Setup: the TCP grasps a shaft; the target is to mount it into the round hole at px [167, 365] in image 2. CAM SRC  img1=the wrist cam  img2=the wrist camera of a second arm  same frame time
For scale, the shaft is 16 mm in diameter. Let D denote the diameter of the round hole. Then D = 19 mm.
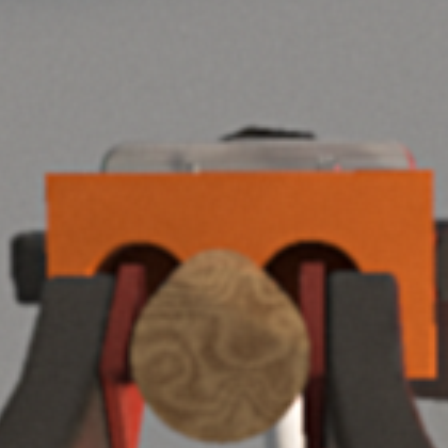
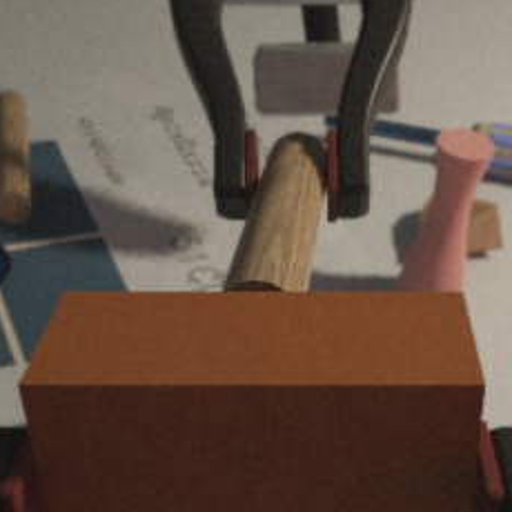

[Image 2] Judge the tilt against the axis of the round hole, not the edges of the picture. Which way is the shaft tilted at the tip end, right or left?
Left
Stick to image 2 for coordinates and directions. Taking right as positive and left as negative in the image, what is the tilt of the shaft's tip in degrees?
-3°
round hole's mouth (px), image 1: (139,298)
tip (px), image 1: (219,301)
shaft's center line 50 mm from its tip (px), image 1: (220,325)
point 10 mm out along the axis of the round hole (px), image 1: (132,302)
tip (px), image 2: (257,320)
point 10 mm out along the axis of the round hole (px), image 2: (175,336)
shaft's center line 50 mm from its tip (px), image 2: (284,217)
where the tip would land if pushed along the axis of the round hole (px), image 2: (251,367)
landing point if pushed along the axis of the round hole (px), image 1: (225,294)
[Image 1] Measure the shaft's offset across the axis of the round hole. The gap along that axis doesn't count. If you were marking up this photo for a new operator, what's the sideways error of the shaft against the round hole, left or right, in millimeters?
Right, 14.2 mm
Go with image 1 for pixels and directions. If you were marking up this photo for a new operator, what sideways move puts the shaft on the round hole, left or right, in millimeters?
Left, 14.2 mm
